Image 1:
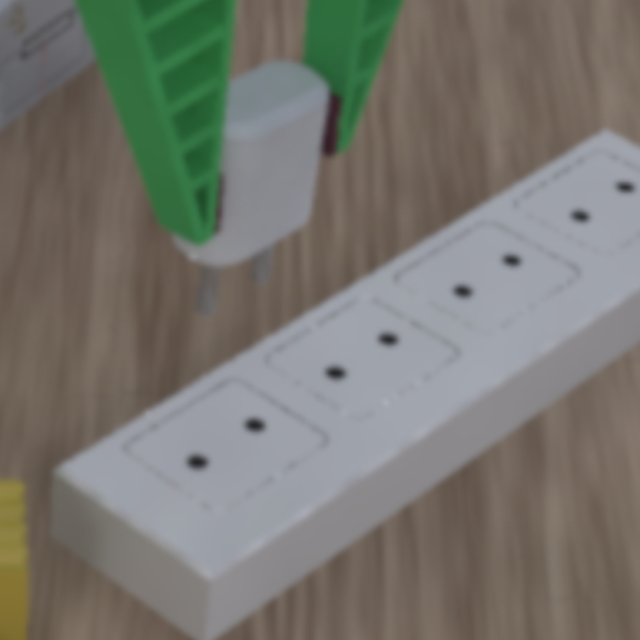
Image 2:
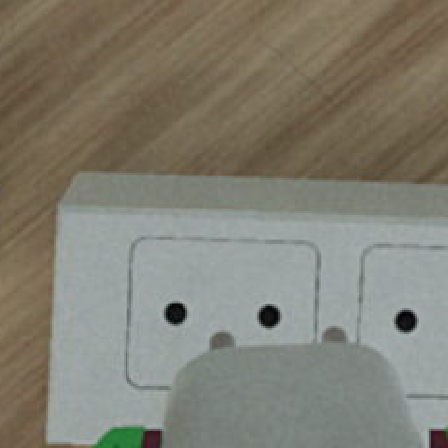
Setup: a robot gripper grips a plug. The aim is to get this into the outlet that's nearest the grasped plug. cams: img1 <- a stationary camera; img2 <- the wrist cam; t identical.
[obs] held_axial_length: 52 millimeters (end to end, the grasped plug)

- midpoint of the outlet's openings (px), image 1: (226, 443)
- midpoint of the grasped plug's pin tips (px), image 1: (232, 295)
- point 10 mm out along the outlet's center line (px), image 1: (229, 409)
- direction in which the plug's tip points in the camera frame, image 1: [-0.05, 0.76, 0.65]
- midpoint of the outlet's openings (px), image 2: (222, 315)
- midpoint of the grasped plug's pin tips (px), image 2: (278, 339)
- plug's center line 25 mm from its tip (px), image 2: (288, 433)
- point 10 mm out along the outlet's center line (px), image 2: (219, 341)
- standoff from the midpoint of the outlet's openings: 3.0 cm
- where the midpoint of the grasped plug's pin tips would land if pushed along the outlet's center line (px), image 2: (277, 261)
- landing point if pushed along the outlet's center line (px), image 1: (221, 399)
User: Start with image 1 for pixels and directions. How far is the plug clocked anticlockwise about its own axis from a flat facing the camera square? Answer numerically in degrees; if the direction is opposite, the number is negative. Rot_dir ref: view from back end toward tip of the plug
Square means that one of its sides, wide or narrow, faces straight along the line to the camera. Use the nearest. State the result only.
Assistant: -35.4
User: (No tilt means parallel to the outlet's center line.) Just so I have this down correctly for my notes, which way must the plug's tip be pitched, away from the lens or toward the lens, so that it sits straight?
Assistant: Away
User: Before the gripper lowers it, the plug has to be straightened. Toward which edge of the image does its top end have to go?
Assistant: Left
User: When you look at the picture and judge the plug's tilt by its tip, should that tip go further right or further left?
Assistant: The tip should go further right.
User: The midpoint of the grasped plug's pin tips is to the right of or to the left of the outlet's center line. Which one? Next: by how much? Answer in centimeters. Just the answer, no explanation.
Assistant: left, 0.2 cm
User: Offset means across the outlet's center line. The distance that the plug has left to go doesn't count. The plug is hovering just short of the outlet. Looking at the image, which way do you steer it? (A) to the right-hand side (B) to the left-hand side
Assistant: A
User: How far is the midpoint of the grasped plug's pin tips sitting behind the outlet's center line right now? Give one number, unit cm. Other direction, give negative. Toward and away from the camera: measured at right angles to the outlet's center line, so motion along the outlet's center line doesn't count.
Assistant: 1.5
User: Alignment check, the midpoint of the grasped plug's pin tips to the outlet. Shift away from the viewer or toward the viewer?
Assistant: toward
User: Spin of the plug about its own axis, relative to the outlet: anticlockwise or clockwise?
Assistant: anticlockwise
